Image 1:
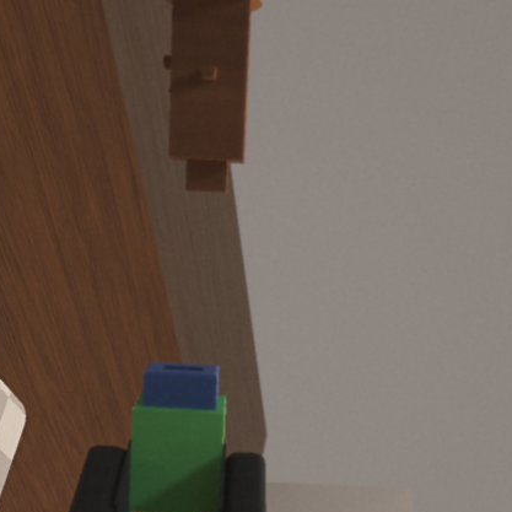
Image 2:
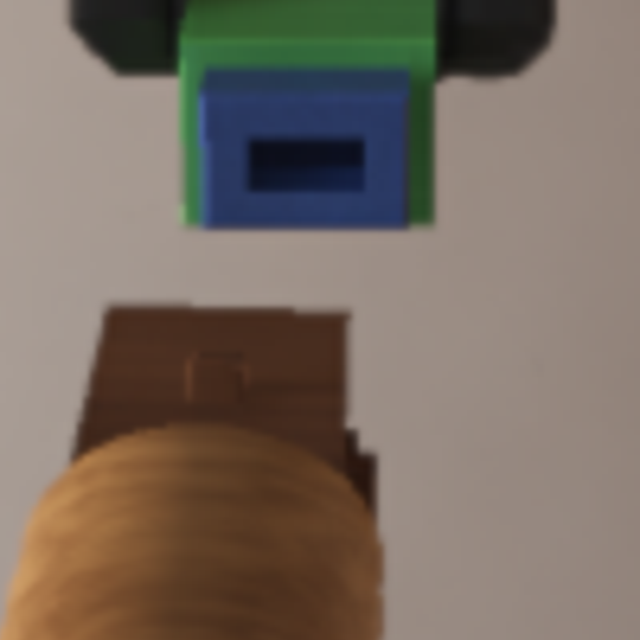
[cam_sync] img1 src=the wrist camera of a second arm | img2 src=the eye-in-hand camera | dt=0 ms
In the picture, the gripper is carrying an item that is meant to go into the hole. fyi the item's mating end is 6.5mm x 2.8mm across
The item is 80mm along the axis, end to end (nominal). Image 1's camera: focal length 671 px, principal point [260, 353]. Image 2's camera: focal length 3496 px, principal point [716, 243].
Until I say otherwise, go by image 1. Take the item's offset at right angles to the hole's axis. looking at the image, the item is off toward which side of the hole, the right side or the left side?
the right side

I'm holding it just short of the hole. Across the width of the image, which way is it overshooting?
To the right.

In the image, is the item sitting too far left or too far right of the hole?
Right
